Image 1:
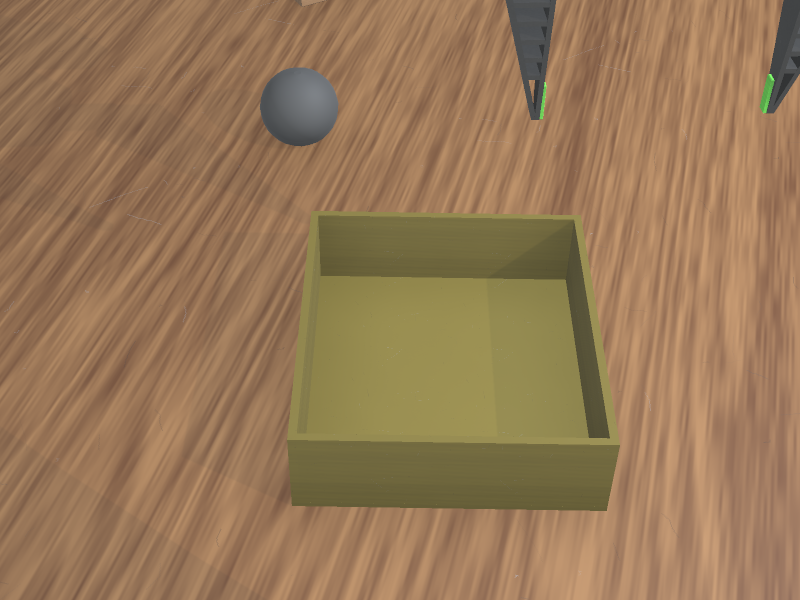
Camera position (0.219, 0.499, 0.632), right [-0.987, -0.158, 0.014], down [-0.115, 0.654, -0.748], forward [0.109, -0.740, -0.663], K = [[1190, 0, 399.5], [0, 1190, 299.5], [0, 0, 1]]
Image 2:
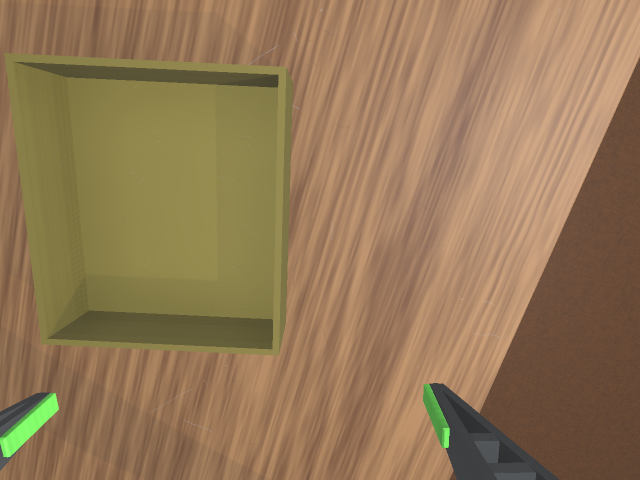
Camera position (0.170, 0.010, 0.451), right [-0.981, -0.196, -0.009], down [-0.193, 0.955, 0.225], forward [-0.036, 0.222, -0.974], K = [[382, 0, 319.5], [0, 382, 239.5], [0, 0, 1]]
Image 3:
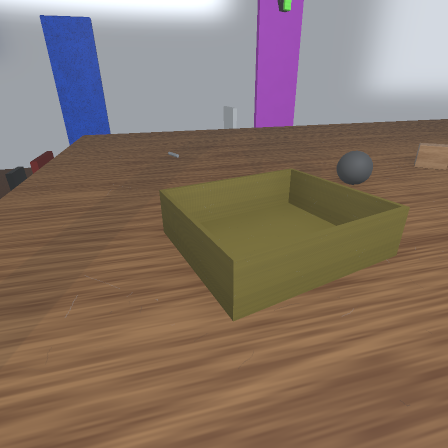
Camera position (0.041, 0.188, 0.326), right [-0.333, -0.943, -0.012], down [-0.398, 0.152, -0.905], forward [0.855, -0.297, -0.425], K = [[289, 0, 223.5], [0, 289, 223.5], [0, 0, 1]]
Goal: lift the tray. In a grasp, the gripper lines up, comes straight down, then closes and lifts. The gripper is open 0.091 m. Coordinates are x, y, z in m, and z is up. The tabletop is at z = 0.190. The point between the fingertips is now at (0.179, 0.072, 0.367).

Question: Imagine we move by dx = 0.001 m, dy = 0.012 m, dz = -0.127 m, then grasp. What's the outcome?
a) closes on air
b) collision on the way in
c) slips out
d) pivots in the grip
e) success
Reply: a
